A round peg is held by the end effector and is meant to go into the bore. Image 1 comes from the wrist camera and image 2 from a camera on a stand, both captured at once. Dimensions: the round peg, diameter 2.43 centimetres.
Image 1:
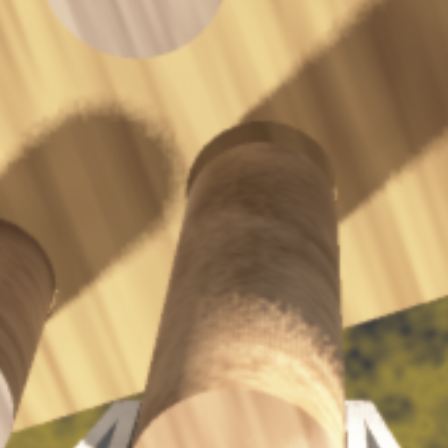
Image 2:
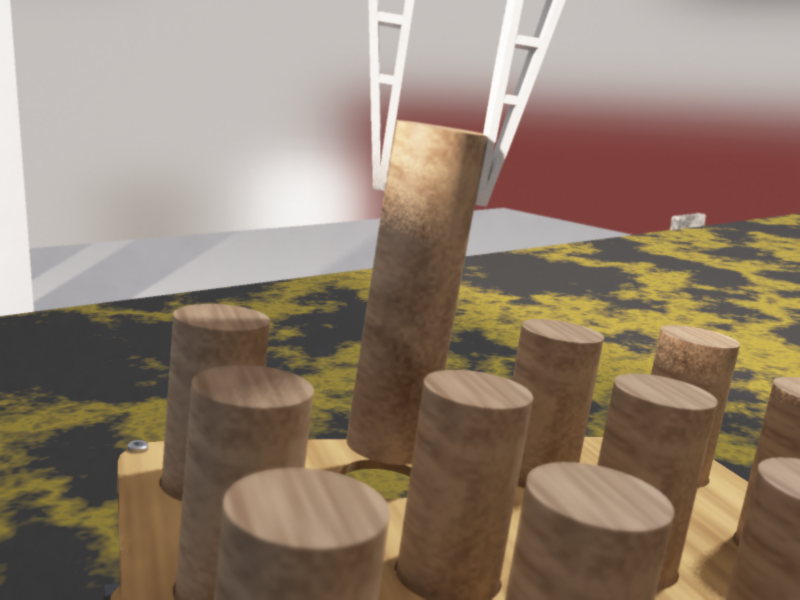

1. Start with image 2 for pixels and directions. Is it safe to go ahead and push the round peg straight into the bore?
Yes. It's lined up and straight, so slide it straight in.

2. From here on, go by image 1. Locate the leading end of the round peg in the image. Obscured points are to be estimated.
[262, 215]

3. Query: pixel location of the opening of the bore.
[262, 194]

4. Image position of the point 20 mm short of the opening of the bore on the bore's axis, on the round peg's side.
[261, 237]

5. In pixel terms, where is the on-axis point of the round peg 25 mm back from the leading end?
[256, 272]

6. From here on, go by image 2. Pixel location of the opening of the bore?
[383, 478]

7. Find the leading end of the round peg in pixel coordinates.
[388, 445]

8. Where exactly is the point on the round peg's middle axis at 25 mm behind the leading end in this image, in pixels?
[402, 363]

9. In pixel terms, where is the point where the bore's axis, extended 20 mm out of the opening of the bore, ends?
[392, 413]

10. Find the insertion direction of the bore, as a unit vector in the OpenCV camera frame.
[-0.13, 0.96, 0.23]

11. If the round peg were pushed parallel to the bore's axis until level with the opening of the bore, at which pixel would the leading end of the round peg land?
[383, 477]

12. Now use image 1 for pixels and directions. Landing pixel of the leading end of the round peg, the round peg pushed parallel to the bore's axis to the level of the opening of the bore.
[262, 194]
